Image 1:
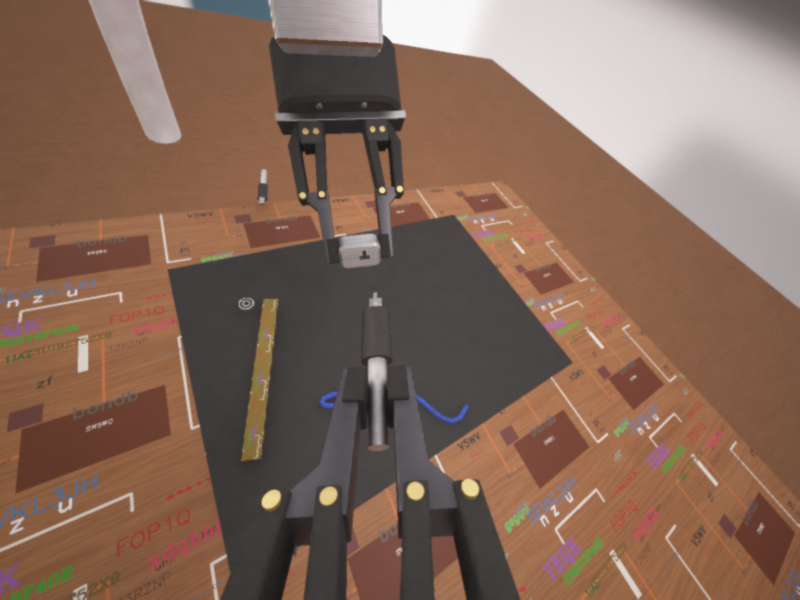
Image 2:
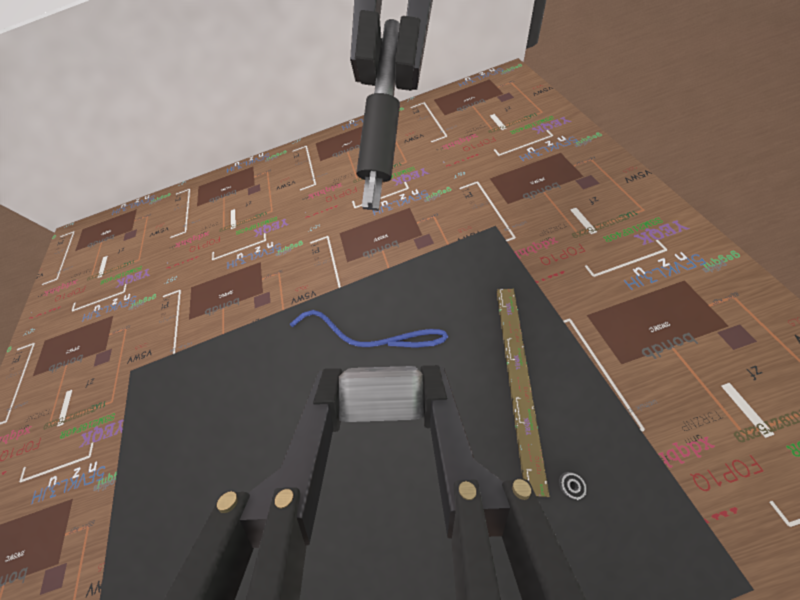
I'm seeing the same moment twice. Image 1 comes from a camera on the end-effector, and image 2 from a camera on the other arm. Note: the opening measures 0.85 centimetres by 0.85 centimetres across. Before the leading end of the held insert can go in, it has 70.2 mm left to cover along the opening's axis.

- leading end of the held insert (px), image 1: [375, 297]
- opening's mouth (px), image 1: [364, 255]
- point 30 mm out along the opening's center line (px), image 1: [368, 274]
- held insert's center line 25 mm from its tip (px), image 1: [376, 324]
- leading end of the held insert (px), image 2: [370, 206]
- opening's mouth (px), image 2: [373, 369]
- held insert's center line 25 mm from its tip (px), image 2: [376, 153]
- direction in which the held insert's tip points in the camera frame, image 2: [-0.10, 0.98, -0.14]
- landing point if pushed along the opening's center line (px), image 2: [372, 372]
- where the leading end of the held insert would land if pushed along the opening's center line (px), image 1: [363, 245]
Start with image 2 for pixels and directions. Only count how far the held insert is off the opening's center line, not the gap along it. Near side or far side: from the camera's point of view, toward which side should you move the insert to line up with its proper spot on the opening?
Far side
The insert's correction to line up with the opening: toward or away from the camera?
Away
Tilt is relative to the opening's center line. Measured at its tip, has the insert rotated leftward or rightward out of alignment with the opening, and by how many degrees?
Leftward, 7°
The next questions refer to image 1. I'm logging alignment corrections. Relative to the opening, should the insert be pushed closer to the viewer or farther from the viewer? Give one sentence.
It should be pushed farther from the viewer.
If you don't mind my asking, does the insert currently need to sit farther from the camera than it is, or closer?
farther
